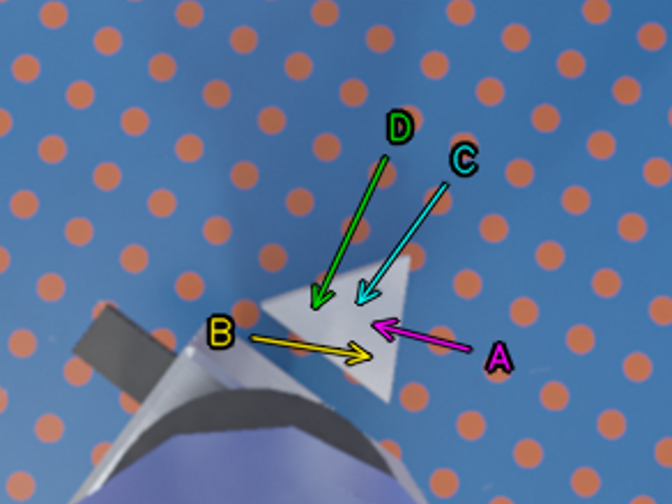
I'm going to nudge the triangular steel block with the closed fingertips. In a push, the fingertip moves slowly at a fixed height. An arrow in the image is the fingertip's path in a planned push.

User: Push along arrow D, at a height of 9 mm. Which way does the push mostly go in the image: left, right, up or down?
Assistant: down

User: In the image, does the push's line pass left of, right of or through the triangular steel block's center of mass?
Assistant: Left of it

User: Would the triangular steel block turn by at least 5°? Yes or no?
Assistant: Yes
